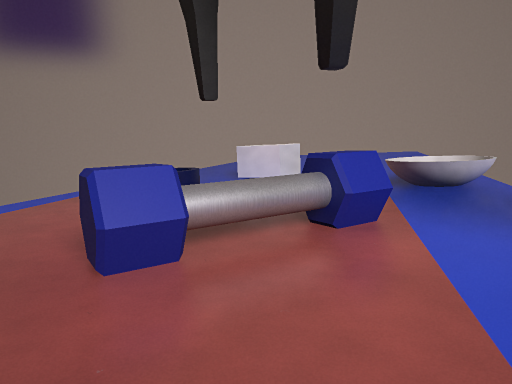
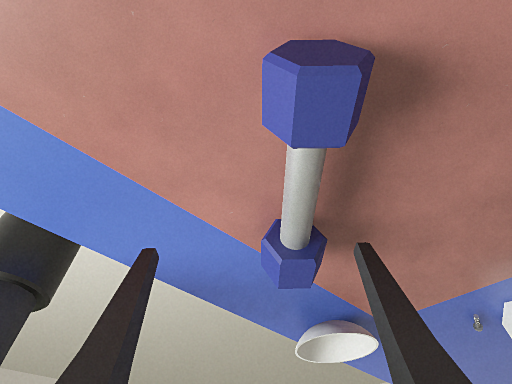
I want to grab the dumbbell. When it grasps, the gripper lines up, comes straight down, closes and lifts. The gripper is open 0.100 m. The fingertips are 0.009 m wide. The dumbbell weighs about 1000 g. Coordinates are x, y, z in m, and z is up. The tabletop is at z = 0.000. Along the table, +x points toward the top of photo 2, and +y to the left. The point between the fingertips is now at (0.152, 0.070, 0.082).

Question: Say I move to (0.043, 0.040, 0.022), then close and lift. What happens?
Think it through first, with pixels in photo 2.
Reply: Open fingertips: (234, 267) and (341, 265)
Their height above the table: 0.022 m
Way in: clear.
The fingers overlap it by 0.024 m from their tips.
They meet a corner or a slope.
That's too steep for friction to hold.
Answer: It slips out as the fingers close.

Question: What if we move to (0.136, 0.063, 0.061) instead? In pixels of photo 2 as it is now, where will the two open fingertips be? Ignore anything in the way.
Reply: (185, 238) and (351, 234)

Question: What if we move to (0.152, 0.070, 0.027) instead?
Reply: (178, 181) and (330, 177)

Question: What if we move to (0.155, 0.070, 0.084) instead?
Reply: (155, 250) and (357, 245)

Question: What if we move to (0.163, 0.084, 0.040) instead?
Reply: (147, 182) and (316, 178)

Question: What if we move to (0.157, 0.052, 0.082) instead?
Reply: (193, 246) and (394, 240)

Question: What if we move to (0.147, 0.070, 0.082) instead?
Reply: (159, 258) and (352, 253)

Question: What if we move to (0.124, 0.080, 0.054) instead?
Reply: (163, 242) and (317, 238)
